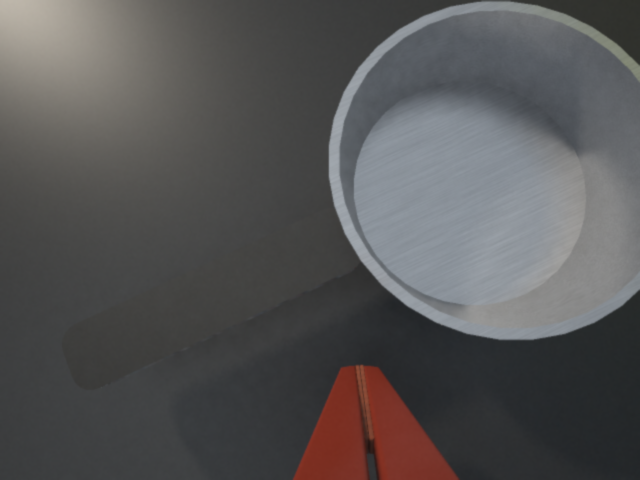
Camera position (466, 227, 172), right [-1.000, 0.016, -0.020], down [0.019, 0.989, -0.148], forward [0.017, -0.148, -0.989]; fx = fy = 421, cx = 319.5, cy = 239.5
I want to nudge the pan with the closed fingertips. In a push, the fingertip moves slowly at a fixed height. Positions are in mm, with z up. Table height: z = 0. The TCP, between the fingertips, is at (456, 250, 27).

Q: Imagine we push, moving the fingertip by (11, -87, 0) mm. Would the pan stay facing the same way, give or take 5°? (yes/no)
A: no

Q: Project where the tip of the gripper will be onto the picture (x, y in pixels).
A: (322, 122)

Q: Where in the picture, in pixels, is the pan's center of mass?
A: (457, 191)

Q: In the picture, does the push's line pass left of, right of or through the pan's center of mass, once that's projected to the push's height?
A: Left of it
